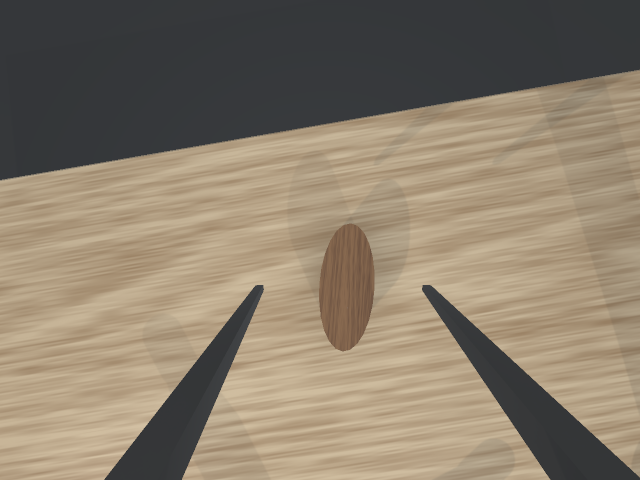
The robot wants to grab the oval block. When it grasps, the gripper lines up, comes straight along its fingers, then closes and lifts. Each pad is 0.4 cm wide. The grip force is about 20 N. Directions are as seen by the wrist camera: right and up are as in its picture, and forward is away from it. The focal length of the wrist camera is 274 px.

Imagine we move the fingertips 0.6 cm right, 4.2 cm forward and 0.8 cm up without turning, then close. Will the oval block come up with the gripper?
No

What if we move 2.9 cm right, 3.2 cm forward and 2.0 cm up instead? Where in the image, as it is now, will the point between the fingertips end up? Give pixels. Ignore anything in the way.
(378, 251)

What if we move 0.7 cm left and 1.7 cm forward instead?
(329, 282)

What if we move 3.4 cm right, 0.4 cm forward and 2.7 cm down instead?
(395, 329)

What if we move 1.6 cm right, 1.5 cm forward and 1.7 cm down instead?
(364, 309)

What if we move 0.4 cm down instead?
(342, 294)

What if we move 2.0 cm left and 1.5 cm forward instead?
(310, 283)

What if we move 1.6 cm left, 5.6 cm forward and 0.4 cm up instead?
(316, 270)
